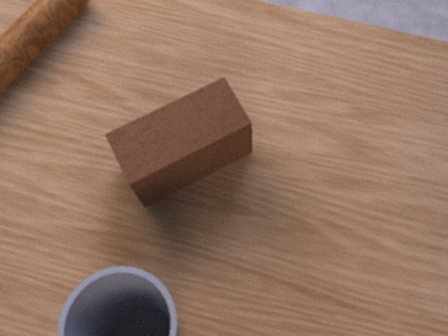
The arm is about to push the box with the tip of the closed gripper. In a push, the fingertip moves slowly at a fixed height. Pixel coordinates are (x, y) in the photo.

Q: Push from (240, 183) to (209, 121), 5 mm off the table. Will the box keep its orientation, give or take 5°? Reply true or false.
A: false
